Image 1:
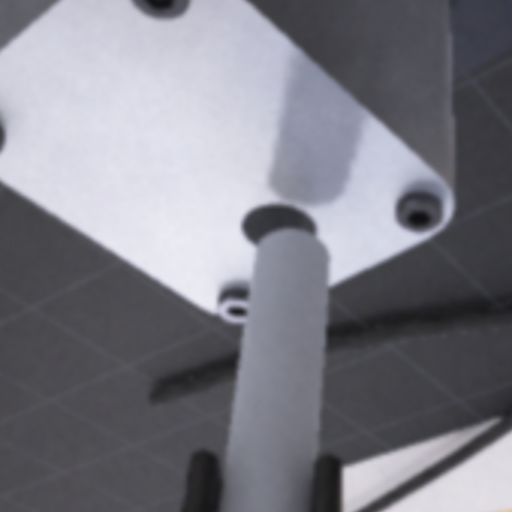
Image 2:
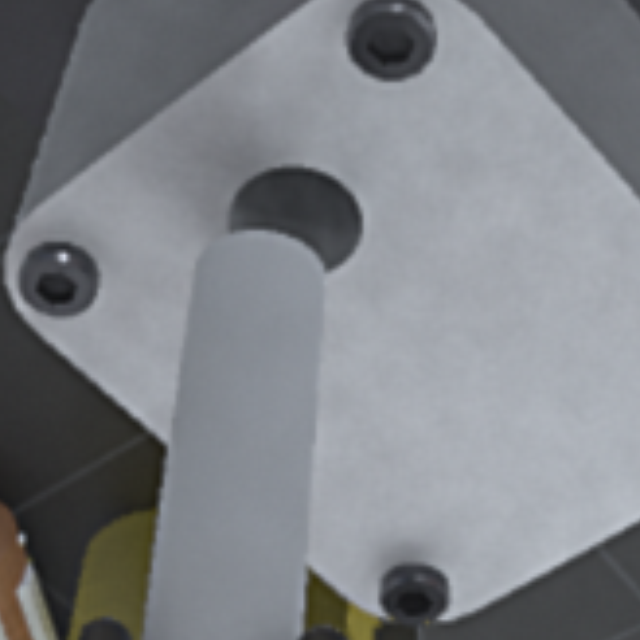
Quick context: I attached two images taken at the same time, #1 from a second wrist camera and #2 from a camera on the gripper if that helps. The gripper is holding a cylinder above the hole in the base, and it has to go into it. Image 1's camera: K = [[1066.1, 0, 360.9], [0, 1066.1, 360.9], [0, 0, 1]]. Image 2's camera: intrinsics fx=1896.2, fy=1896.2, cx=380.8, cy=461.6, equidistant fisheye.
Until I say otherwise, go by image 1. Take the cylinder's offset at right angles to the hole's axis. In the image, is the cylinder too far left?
No

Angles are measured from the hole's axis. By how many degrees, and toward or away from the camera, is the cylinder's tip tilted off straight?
7.8 degrees, away from the camera.

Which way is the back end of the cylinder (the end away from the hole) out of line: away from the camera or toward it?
Toward it

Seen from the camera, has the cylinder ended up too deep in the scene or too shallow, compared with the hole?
Too shallow

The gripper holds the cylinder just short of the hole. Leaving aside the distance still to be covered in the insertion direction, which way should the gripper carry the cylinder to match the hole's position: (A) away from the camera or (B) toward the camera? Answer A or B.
A
